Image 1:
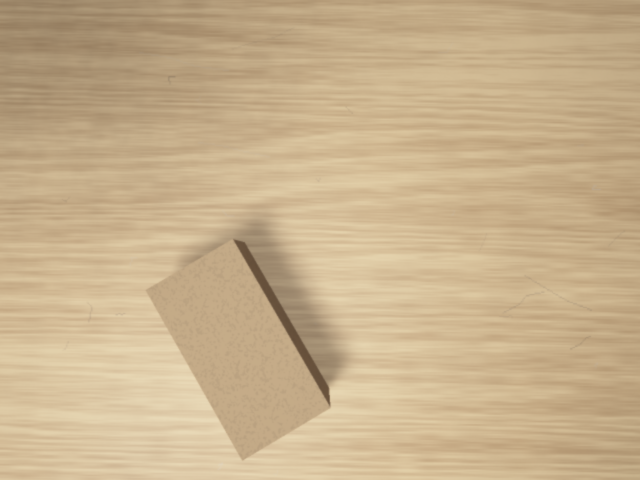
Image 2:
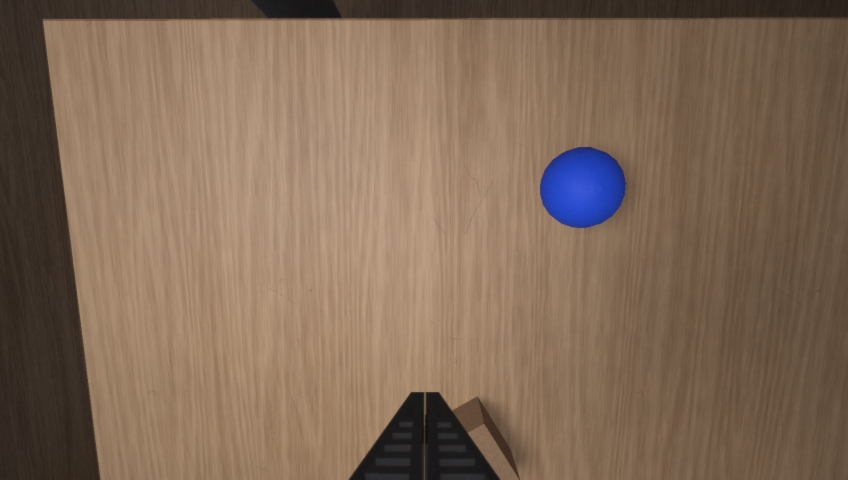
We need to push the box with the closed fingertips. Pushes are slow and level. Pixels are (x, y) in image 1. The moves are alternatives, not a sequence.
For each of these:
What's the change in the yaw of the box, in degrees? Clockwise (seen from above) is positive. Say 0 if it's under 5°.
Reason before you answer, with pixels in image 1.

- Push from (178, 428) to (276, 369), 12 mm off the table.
Center of mass: (243, 342)
Looking along the push, its line passes 24 mm right of the center of mass.
Pushing on the right turns it counterclockwise.
Answer: -42

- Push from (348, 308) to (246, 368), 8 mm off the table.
Center of mass: (243, 342)
Looking along the push, its line passes 15 mm left of the center of mass.
Pushing on the left turns it clockwise.
Answer: 41

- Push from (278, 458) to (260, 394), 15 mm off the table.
Center of mass: (243, 342)
Looking along the push, its line passes 1 mm right of the center of mass.
That leaves almost no lever to turn it.
Answer: 0

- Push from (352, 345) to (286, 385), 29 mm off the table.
Center of mass: (243, 342)
Looking along the push, its line passes 31 mm left of the center of mass.
Pushing on the left turns it clockwise.
Answer: 22

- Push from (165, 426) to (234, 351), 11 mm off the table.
Center of mass: (243, 342)
The line of the push goes through the center of mass.
That leaves almost no lever to turn it.
Answer: 0

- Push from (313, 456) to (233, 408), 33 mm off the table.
Center of mass: (243, 342)
Looking along the push, its line passes 29 mm left of the center of mass.
Pushing on the left turns it clockwise.
Answer: 23
